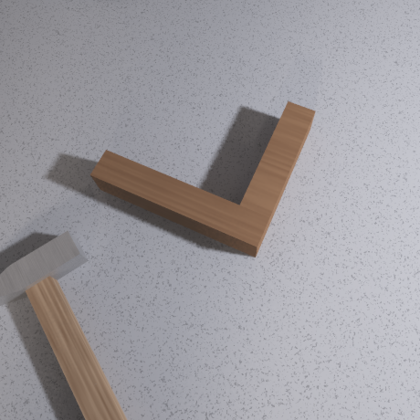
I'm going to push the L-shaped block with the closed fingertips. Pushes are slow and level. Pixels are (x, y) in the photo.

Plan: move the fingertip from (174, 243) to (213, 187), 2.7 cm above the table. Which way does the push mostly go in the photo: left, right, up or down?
up

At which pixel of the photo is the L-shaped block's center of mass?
(221, 186)

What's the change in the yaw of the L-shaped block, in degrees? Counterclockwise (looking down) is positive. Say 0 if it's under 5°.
0
